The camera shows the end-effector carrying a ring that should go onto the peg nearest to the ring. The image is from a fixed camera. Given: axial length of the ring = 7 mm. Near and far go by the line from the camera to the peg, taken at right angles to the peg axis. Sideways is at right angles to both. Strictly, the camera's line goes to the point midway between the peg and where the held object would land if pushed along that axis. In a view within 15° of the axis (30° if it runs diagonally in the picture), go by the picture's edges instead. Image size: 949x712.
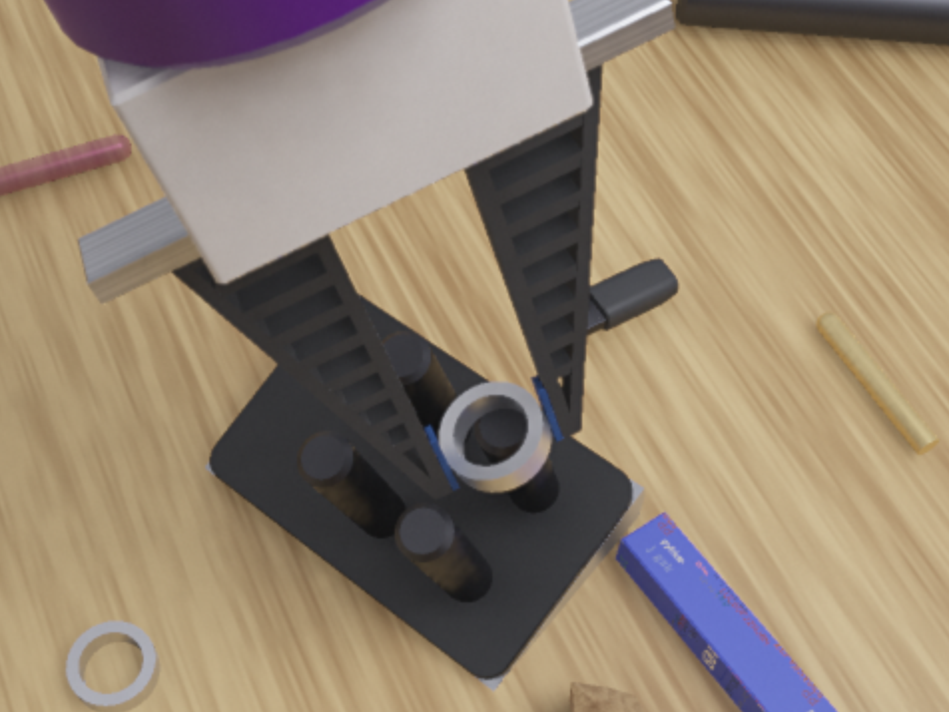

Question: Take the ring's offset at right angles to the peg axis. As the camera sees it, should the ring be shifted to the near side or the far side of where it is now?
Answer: the far side
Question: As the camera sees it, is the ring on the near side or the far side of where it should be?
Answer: the near side
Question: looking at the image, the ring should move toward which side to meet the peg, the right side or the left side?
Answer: the right side
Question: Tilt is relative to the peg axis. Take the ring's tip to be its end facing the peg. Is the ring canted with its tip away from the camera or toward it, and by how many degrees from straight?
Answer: Tip toward the camera, 12°
